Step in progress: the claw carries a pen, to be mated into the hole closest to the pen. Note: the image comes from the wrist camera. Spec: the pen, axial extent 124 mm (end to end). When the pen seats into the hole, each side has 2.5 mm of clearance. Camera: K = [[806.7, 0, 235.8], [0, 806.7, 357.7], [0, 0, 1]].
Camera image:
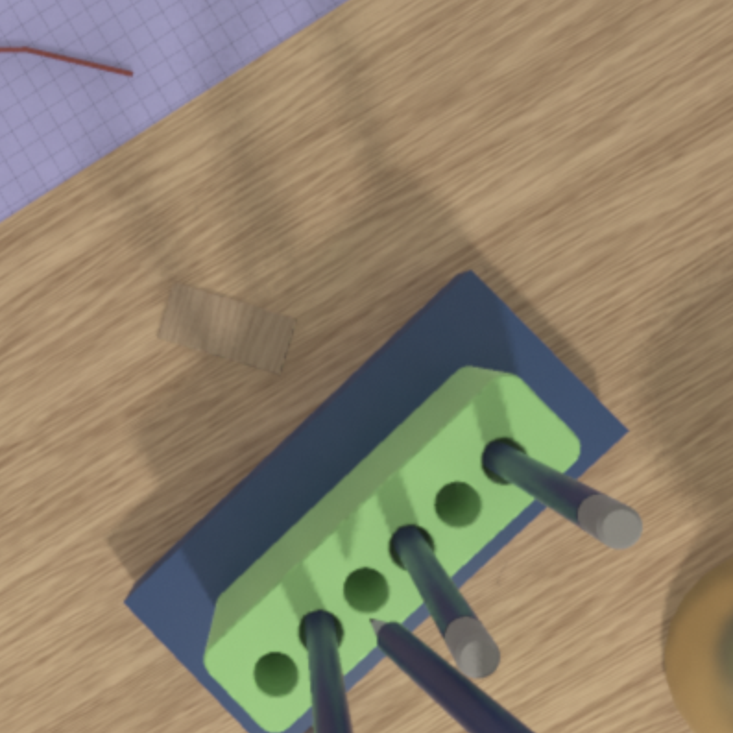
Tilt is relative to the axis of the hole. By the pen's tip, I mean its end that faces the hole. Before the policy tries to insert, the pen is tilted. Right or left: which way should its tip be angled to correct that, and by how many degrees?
Right, 16 degrees

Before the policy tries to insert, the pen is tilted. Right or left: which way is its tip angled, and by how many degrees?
Left, 16 degrees

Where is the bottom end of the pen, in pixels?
x=370, y=619

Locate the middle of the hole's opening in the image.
x=365, y=590

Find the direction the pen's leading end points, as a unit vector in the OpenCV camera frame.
[-0.23, -0.03, 0.97]

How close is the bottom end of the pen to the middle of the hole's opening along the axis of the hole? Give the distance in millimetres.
15 mm

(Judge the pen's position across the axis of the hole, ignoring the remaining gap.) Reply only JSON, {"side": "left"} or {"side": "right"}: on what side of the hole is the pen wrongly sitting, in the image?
{"side": "left"}

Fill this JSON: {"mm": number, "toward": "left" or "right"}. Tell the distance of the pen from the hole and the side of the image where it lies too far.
{"mm": 1, "toward": "left"}

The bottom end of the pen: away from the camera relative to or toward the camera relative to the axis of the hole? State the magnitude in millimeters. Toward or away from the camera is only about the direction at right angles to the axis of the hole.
4 mm away

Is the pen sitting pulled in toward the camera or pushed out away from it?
Pushed out away from the camera, 4 mm.

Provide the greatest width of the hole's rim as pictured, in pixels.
46

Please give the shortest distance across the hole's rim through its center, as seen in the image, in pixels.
45

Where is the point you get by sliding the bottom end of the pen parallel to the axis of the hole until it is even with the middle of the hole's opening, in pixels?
x=365, y=602

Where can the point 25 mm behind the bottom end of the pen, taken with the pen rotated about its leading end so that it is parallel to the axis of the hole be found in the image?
x=381, y=652
